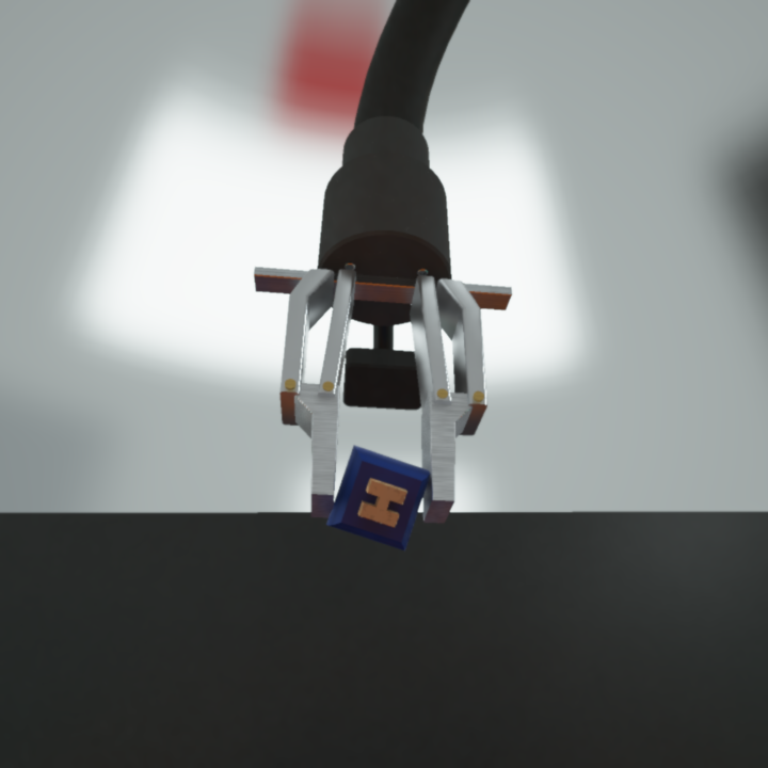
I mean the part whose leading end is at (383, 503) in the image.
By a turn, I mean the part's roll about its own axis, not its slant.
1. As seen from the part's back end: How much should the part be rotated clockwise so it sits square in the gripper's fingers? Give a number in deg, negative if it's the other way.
16
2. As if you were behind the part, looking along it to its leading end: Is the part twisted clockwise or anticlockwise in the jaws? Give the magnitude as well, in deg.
anticlockwise, 16 deg
